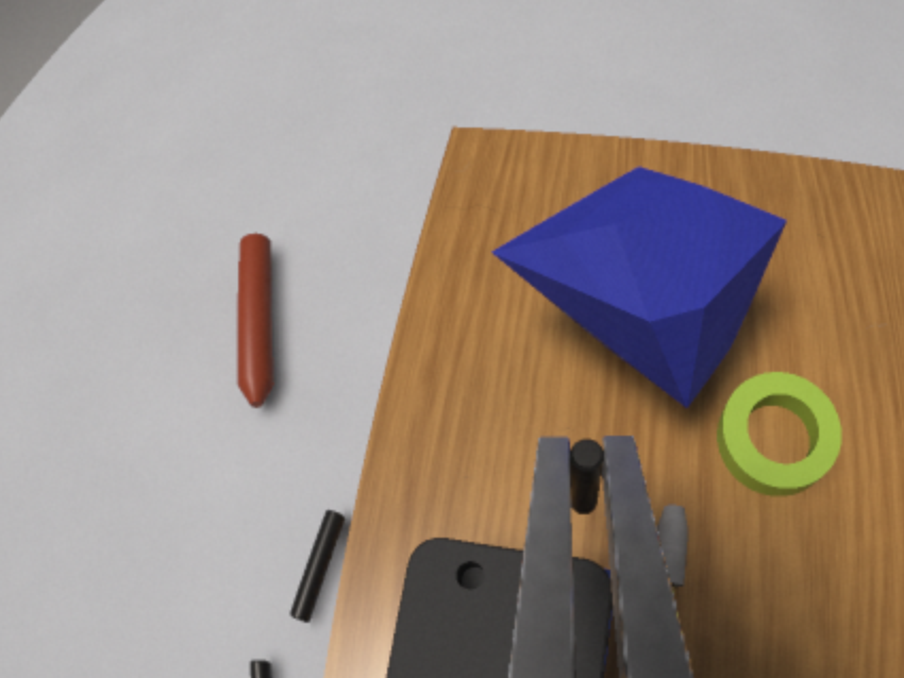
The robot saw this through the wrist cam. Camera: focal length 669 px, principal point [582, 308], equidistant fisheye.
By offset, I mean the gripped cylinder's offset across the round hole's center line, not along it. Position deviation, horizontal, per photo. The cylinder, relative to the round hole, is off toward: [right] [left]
Right
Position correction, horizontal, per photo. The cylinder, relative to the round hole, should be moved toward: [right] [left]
Left
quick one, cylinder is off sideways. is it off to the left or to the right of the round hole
to the right
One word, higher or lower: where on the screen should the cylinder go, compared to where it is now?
lower
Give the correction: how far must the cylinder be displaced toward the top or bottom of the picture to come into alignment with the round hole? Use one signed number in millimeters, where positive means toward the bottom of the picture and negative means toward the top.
+17.4 mm
